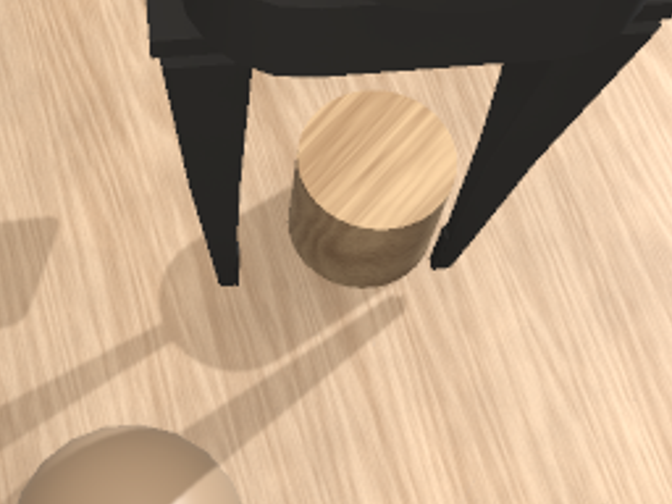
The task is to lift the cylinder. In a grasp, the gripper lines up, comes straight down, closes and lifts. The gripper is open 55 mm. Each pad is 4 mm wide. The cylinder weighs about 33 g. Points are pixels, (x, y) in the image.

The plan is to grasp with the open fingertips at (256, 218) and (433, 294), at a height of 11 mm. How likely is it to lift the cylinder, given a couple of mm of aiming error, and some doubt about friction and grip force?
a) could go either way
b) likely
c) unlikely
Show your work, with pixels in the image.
Way in: clear.
The fingers overlap it by 27 mm from their tips.
They meet a corner or a slope.
That's too steep for friction to hold.
Answer: c
